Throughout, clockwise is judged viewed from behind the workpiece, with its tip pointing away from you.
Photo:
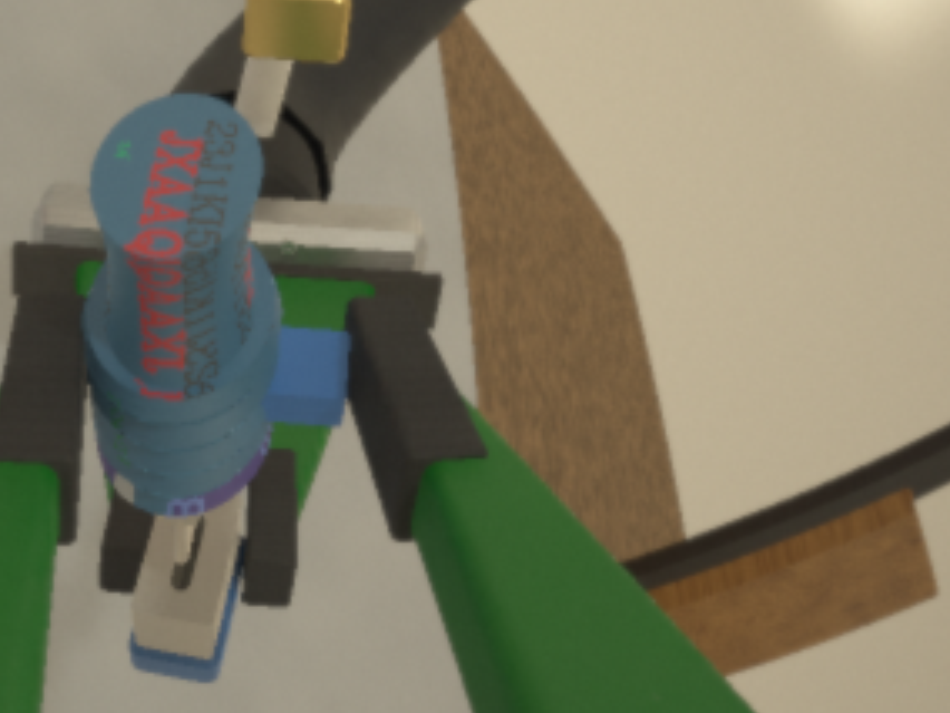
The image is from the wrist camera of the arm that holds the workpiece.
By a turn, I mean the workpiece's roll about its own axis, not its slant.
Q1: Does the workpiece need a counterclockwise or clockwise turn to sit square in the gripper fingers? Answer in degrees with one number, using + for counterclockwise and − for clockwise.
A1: 10.0
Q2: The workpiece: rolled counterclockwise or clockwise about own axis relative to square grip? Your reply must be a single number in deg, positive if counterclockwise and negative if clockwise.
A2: -10.0
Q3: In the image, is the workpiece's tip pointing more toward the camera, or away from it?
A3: Away
